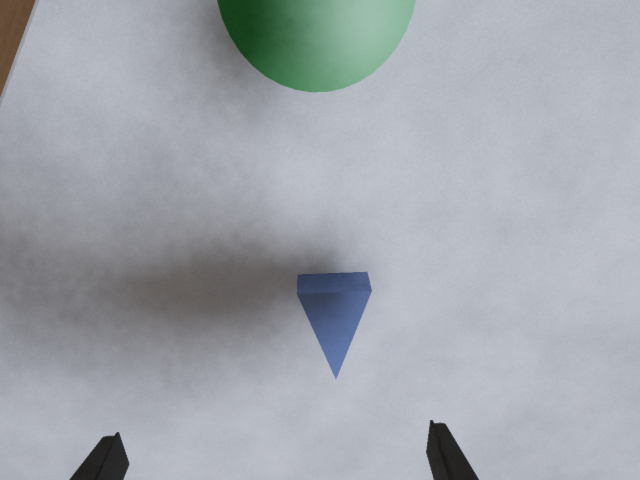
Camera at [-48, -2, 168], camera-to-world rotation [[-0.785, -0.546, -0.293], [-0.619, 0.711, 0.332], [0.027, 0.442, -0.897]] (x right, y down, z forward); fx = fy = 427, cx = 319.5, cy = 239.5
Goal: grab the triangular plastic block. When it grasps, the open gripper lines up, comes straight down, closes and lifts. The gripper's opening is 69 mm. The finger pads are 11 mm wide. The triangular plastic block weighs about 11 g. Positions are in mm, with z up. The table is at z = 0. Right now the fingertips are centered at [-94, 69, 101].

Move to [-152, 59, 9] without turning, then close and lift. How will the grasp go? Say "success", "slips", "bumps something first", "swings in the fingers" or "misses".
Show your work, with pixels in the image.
Open fingertips: [330, 308] and [481, 302]
Their height above the table: 9 mm
Way in: a finger hits the triangular plastic block at [329, 307].
Answer: bumps something first
